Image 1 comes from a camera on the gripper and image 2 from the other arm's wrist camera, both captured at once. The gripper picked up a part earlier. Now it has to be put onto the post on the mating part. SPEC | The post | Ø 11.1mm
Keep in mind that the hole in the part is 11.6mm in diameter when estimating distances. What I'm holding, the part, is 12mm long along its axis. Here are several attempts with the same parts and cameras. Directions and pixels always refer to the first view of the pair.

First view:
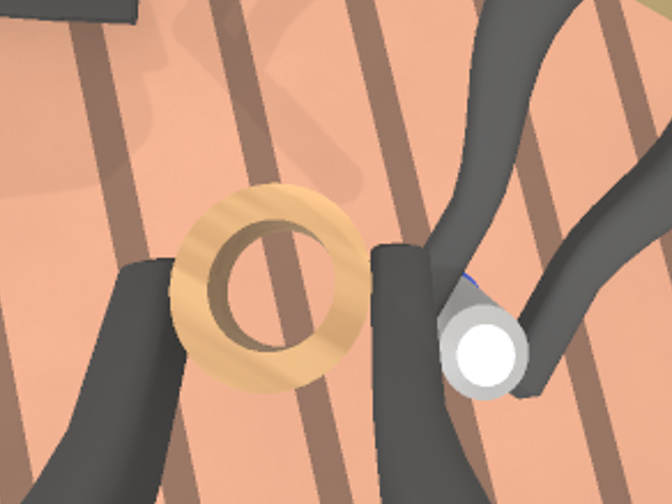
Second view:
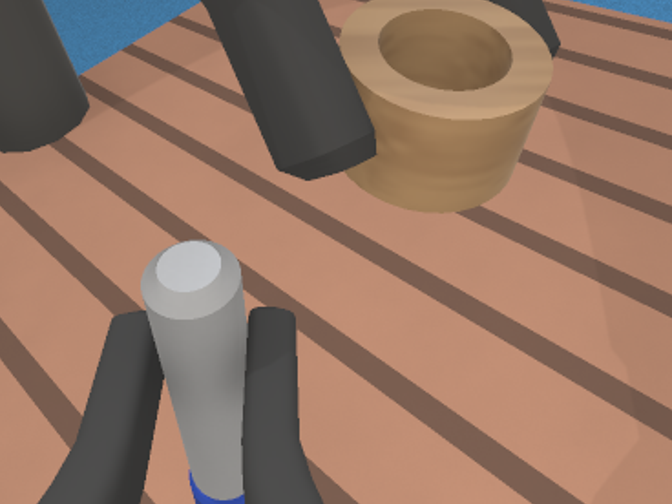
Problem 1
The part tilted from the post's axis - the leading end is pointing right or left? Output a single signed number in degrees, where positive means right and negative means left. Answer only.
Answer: -1

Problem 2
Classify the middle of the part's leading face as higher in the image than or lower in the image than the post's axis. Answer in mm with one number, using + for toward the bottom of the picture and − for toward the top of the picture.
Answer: -9.2

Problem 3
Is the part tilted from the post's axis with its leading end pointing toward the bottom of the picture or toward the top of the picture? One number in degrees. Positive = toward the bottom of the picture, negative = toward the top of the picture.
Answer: 7
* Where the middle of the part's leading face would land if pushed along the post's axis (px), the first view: [295, 276]

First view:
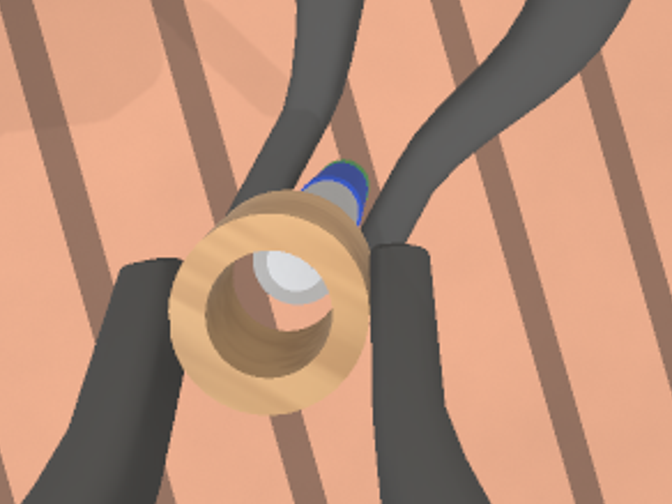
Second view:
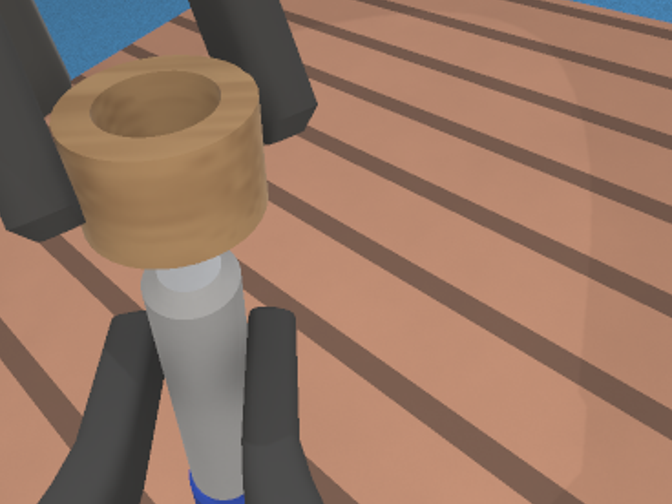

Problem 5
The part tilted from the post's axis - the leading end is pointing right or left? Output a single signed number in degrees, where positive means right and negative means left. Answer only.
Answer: 1

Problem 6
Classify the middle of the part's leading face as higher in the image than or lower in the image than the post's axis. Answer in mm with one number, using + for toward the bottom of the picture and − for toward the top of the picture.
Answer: 0.0

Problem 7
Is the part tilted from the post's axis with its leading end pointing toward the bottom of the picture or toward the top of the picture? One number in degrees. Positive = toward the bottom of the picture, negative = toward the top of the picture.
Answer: -5
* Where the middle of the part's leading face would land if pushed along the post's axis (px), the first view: [297, 260]

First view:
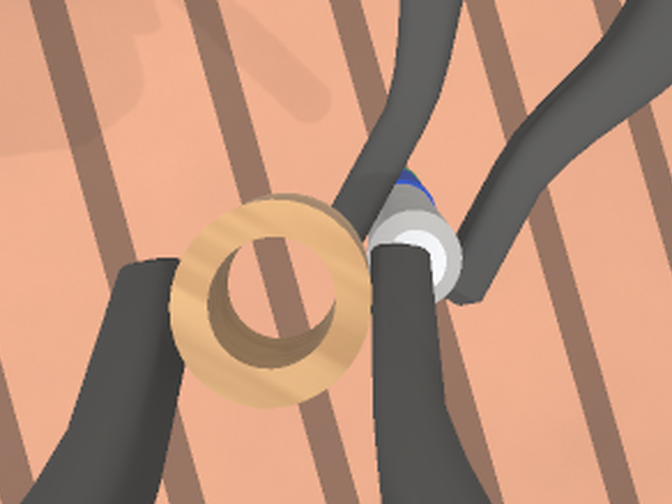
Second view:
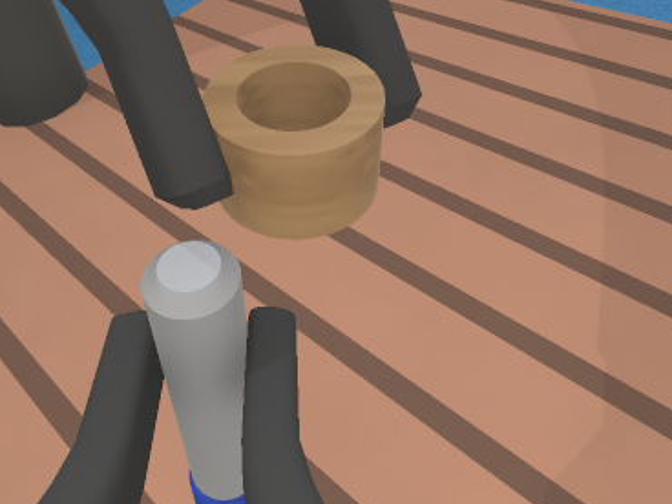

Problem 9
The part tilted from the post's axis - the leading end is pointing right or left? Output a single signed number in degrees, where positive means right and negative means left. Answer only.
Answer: -1

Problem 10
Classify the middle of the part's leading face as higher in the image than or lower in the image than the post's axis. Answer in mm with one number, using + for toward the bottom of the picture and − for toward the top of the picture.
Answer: 1.0

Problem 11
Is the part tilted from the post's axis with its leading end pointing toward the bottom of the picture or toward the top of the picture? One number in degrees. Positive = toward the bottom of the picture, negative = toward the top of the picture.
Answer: 2
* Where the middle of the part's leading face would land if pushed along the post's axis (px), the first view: [288, 272]
